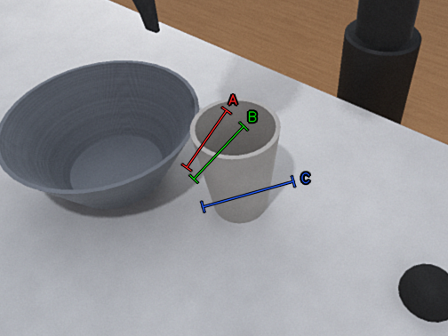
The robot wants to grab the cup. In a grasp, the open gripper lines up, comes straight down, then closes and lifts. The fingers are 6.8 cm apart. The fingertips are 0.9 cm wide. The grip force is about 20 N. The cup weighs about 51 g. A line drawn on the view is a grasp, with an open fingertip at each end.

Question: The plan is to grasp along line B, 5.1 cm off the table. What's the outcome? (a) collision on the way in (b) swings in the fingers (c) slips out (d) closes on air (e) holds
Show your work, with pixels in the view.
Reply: Open fingertips: [193, 178] and [243, 126]
Way in: clear.
The fingers overlap it by 3.5 cm from their tips.
Width at the pads: 5.8 cm
Once gripped, the pads press on it about 20° from head-on.
Weight: about 51 g
Center of mass: [238, 168], 1.7 cm horizontally from the middle of where it's gripped
The pads can hold that.
Answer: e
